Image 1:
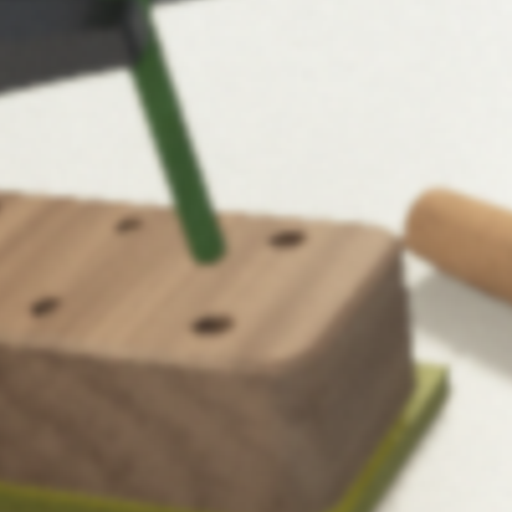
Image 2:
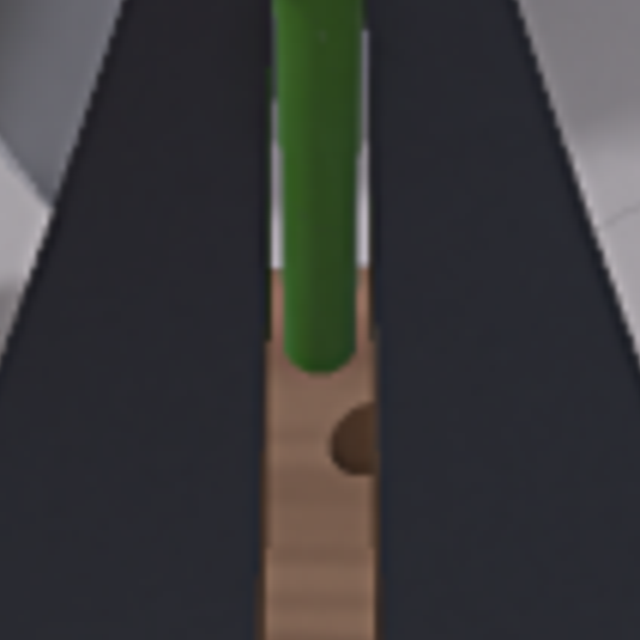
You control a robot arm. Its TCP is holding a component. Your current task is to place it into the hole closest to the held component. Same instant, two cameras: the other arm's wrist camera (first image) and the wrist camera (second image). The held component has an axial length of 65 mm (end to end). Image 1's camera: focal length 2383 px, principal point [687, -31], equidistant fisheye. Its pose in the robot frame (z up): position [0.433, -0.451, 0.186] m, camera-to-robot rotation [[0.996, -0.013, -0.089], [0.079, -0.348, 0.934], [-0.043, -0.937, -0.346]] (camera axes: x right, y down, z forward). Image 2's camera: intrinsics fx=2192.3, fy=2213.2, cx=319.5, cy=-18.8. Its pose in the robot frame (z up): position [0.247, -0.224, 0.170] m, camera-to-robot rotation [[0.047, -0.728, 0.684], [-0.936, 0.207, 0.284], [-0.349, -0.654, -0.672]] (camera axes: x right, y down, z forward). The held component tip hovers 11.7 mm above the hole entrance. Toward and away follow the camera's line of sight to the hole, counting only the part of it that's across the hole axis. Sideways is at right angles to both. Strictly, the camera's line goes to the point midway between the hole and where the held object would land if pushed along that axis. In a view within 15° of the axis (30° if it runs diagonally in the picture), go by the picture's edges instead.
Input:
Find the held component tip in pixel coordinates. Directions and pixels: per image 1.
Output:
[209, 251]
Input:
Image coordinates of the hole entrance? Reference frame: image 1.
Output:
[213, 325]
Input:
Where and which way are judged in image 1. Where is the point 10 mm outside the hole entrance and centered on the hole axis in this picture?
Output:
[203, 261]
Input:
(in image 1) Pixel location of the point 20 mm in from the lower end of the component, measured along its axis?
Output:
[174, 147]
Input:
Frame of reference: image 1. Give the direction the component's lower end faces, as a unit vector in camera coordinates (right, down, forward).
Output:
[0.09, 0.76, 0.65]
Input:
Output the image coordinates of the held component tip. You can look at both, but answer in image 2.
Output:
[320, 343]
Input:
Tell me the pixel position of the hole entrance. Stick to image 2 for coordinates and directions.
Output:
[367, 438]
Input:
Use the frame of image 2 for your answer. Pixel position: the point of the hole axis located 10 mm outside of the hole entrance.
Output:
[322, 369]
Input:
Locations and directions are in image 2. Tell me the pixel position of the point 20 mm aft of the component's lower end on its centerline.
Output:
[320, 180]
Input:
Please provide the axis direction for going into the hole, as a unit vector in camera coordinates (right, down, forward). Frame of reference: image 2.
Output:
[0.35, 0.65, 0.67]
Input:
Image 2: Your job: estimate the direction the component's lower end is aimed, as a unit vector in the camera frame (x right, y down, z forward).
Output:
[0.00, 0.67, 0.74]
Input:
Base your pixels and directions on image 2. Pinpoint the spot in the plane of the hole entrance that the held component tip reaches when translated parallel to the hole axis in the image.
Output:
[372, 425]
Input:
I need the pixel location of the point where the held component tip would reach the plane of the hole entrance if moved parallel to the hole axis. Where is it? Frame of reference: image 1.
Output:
[220, 326]
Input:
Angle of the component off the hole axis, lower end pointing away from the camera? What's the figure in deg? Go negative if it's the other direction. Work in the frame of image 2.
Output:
+11.6
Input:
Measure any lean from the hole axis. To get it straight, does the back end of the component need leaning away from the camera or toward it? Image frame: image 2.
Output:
Away from the camera
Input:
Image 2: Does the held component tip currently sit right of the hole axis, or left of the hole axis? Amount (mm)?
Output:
0.9 mm right
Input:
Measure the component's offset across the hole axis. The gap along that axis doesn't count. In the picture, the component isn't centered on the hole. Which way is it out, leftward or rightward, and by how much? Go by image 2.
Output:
Rightward, 0.9 mm
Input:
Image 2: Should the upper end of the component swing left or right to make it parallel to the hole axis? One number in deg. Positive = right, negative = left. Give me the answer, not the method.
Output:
-17.0
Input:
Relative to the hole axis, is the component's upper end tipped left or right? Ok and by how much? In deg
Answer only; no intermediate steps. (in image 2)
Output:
17.0° right
